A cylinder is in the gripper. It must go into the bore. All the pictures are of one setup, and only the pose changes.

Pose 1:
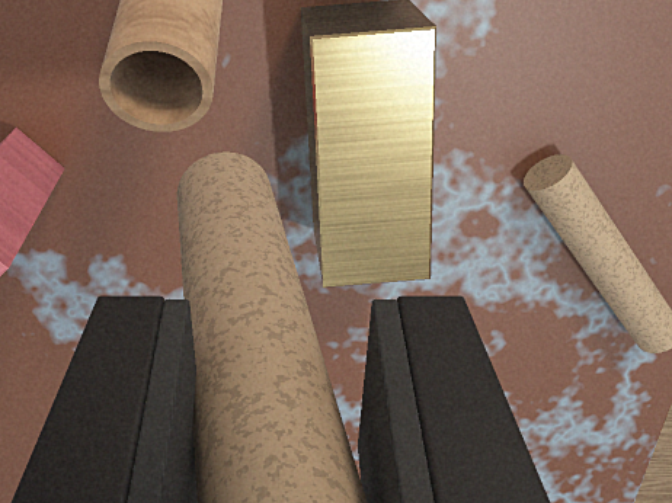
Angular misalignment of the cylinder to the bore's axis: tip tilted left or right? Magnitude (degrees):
Left, 6°
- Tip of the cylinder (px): (224, 194)
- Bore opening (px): (156, 89)
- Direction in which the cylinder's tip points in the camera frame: [-0.15, -0.48, 0.86]

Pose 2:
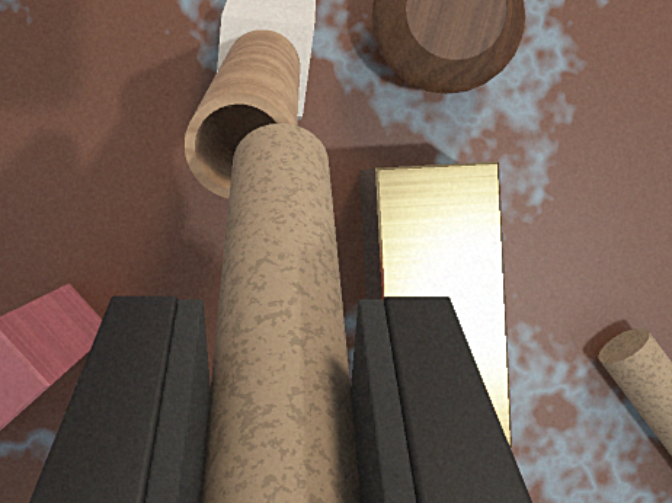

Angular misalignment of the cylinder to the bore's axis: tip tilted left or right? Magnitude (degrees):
Left, 5°
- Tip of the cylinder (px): (280, 165)
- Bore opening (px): (240, 148)
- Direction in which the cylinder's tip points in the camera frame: [0.00, -0.59, 0.81]

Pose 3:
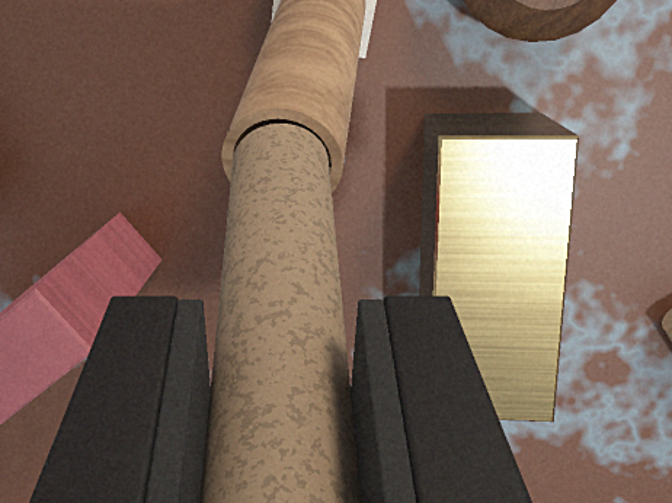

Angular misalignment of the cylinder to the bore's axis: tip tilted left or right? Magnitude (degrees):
Left, 8°
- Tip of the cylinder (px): (280, 165)
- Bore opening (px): (281, 162)
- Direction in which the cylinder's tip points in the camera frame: [0.00, -0.59, 0.81]

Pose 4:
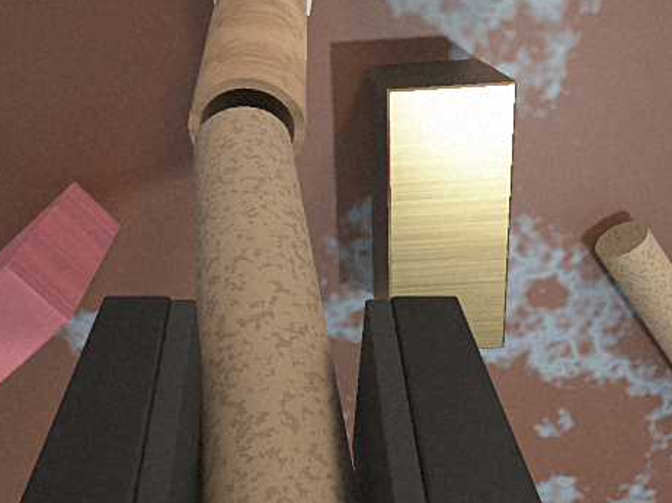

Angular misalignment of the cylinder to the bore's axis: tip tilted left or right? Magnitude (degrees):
Left, 7°
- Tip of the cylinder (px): (242, 148)
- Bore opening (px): (247, 129)
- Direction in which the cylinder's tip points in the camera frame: [-0.10, -0.64, 0.76]

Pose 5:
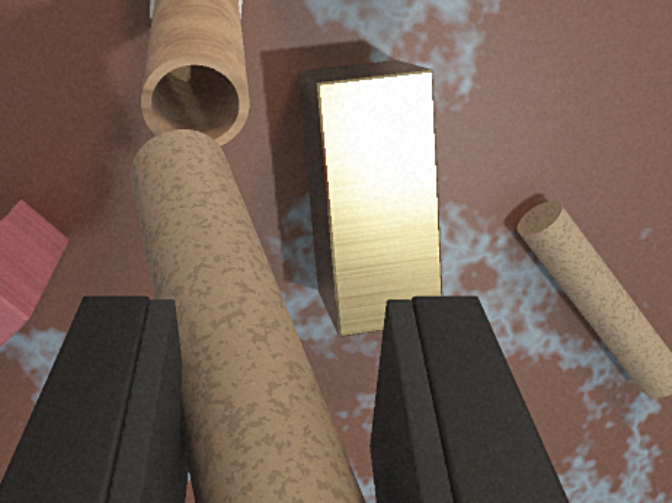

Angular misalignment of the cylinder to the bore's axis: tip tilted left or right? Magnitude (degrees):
Left, 10°
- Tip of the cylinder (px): (179, 172)
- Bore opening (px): (195, 105)
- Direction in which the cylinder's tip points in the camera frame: [-0.27, -0.56, 0.78]

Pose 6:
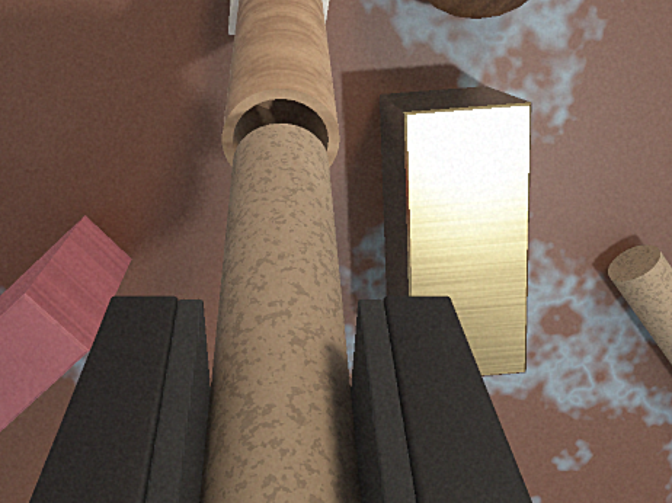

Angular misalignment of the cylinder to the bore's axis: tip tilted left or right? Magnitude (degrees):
0°
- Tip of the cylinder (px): (280, 165)
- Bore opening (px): (280, 141)
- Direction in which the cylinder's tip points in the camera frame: [0.00, -0.59, 0.81]
